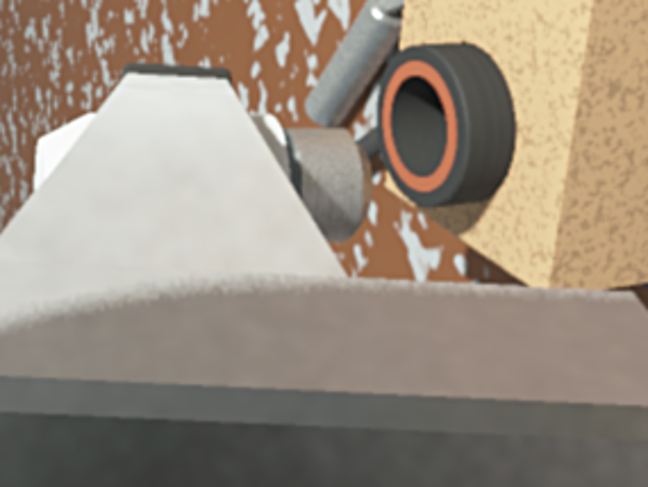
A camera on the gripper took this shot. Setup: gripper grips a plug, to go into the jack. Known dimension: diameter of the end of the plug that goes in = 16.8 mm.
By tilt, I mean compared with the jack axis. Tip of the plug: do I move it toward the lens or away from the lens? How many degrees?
Away from the lens, 7°

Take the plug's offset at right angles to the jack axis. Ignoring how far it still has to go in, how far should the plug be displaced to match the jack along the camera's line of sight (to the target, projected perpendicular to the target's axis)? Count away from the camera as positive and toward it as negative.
+11.2 mm

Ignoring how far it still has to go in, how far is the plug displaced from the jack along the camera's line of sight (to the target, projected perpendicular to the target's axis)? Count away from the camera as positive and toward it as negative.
-11.2 mm

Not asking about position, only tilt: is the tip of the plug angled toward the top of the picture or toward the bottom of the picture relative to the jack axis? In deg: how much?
5 degrees down

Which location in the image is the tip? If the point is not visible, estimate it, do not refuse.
(357, 184)

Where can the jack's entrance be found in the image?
(417, 126)

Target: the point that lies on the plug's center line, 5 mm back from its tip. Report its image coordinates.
(325, 185)

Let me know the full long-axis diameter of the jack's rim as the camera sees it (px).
104

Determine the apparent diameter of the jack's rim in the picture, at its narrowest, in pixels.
57

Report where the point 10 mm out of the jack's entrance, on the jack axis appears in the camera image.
(365, 130)

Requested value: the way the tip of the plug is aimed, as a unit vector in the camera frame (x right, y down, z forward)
[0.97, 0.01, 0.25]

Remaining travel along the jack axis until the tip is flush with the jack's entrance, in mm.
19.0 mm

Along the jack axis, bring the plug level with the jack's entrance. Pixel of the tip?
(463, 173)
